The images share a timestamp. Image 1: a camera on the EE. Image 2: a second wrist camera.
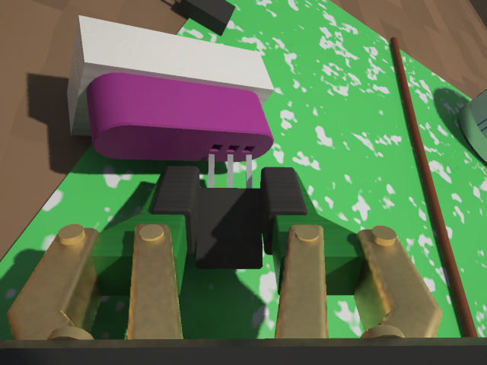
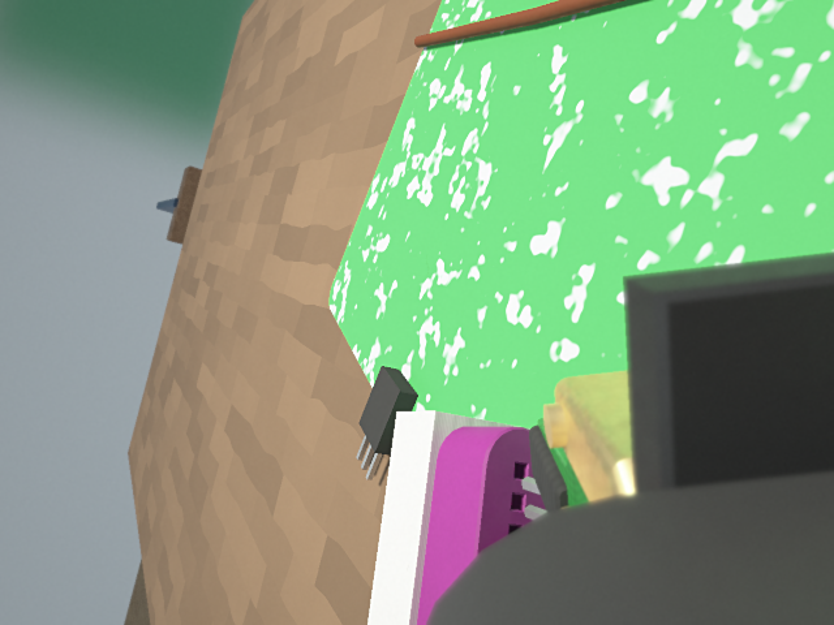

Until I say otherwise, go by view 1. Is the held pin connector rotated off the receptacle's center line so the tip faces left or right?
Right
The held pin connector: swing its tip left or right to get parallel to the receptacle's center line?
Left
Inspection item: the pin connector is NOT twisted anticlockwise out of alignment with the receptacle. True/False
False
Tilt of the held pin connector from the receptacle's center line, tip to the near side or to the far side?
Near side
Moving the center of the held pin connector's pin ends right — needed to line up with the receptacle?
Yes
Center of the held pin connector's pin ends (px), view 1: [230, 155]
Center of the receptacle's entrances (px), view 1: [232, 148]
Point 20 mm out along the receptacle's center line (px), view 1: [253, 213]
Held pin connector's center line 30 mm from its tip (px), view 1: [229, 267]
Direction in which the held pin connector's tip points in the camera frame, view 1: [0.00, -0.96, 0.29]
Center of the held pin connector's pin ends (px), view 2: [527, 510]
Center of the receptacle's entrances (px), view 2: [518, 502]
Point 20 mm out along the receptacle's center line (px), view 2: [606, 517]
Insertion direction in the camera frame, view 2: [-0.49, 0.14, 0.86]
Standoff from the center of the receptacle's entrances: 1.8 mm
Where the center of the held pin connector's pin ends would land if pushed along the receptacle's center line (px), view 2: [520, 509]
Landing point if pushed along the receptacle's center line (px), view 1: [228, 149]
